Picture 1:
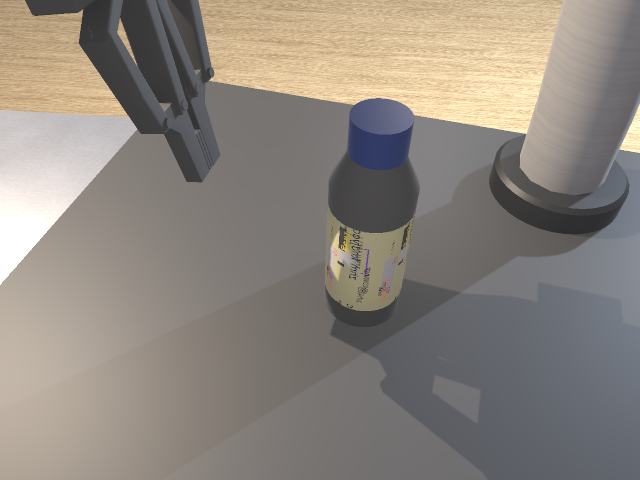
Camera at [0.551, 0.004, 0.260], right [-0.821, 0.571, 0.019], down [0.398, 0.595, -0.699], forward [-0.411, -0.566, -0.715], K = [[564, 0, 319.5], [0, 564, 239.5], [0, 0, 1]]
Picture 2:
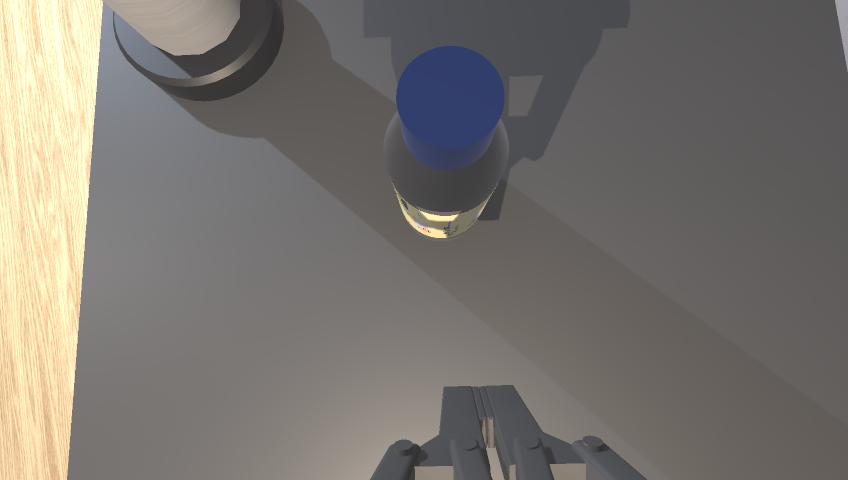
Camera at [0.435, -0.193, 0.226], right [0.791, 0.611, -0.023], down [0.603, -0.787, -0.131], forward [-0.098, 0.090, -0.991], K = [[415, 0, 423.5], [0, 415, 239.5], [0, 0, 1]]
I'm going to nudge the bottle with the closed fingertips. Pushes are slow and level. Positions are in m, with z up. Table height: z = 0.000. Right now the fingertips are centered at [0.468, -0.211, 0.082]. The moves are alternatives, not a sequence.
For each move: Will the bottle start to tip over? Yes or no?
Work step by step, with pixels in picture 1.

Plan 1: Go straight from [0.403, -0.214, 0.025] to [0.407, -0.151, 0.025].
Center of mass: [368, 231]
Path: [307, 202] to [364, 267]
The push is 0.025 m up, and the edge of the base is 0.022 m past the center of mass.
Tipping takes table friction over about 0.9, and most tables have less.
Answer: No

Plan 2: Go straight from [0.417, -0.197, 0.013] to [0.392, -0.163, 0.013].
Center of mass: [368, 231]
Path: [303, 239] to [369, 256]
The push is 0.013 m up, and the edge of the base is 0.022 m past the center of mass.
Tipping takes table friction over about 1.7, and most tables have less.
Answer: No

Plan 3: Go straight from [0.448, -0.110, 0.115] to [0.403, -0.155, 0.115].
Center of mass: [368, 231]
Path: [364, 219] to [380, 125]
The push is 0.115 m up, and the edge of the base is 0.022 m past the center of mass.
Tipping takes table friction over about 0.2, and most tables have more.
Answer: Yes

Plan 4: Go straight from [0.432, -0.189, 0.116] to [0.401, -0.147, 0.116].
Center of mass: [368, 231]
Path: [286, 107] to [397, 130]
The push is 0.116 m up, and the edge of the base is 0.022 m past the center of mass.
Tipping takes table friction over about 0.2, and most tables have more.
Answer: Yes

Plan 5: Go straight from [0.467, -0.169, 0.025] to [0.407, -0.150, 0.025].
Center of mass: [368, 231]
Path: [254, 293] to [365, 268]
The push is 0.025 m up, and the edge of the base is 0.022 m past the center of mass.
Tipping takes table friction over about 0.9, and most tables have less.
Answer: No
